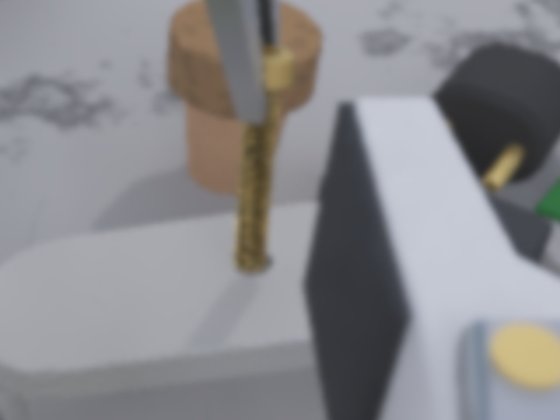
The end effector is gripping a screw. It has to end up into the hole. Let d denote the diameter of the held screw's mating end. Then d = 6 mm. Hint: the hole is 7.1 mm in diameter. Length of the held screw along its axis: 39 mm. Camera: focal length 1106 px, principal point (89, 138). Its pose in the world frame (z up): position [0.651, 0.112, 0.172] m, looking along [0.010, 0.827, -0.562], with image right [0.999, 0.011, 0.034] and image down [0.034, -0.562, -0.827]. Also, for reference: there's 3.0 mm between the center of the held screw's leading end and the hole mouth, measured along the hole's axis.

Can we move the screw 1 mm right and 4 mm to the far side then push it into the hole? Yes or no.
No. Tilt the screw's tail end 12° left and 14° to the near side, pivoting on its leading end. Then make that move, and guide it straight in.
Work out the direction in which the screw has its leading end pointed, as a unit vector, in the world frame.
[0.02, -0.23, -0.97]
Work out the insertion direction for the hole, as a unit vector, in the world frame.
[0.23, 0.00, -0.97]
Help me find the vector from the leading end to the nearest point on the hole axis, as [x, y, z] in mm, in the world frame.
[0.8, 3.9, 0.2]
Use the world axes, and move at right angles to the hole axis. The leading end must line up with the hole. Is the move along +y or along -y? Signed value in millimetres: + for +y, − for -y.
4
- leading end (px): (249, 264)
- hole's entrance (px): (253, 262)
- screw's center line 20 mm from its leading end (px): (257, 159)
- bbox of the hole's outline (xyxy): [233, 249, 272, 275]
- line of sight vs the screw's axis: 63°
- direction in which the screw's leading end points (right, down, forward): [-0.02, 0.93, 0.35]
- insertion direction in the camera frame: [0.19, 0.81, 0.55]
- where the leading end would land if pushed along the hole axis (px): (251, 277)
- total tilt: 18°
